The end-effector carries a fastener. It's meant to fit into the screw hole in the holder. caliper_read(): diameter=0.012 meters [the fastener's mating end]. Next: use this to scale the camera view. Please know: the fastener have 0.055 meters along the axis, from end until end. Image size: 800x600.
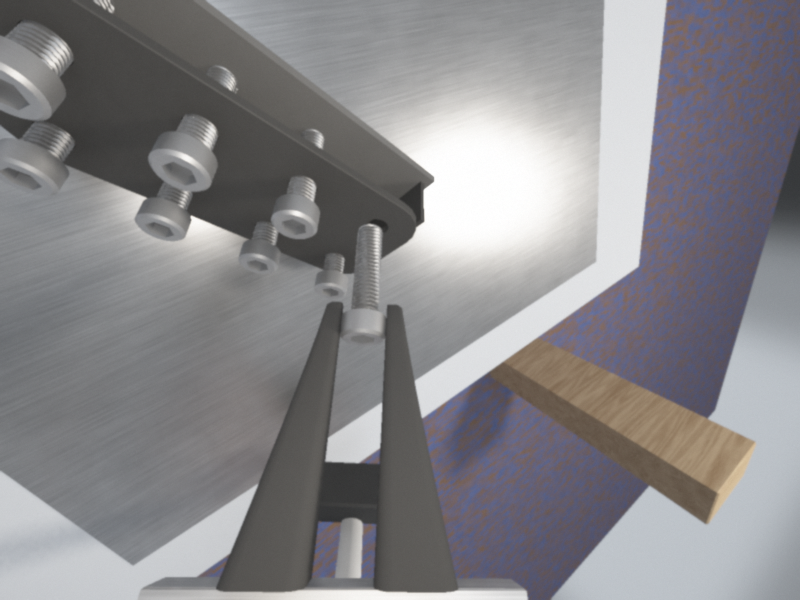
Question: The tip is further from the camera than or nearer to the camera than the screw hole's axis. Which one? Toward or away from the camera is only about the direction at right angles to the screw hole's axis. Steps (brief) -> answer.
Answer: Tip at (370, 231), screw hole at (376, 226)
Gap along the axis ≈ 10.7 mm
Pushed straight in, it lands at (371, 214)
Its miss has a component of 12.3 px nearer to the camera
Scale that way ≈ 1.27 px/mm
Offset = 12.3 / 1.27 = 9.7 mm
=> Nearer
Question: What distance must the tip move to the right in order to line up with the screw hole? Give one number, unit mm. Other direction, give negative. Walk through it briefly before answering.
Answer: Tip at (370, 231), screw hole at (376, 226)
Gap along the axis ≈ 10.7 mm
Pushed straight in, it lands at (371, 214)
Its miss has a component of 5.8 px to the left
Scale that way ≈ 1.97 px/mm
Offset = 5.8 / 1.97 = 2.9 mm
=> 2.9
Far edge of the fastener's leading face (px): (369, 238)
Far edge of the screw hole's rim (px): (375, 234)
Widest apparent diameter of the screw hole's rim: 24 px
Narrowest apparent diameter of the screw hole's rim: 15 px
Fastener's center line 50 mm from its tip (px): (363, 328)
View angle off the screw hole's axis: 52°
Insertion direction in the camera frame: [0.02, -0.89, 0.45]
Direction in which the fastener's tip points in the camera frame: [0.01, -0.89, 0.45]
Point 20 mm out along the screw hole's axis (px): (374, 259)
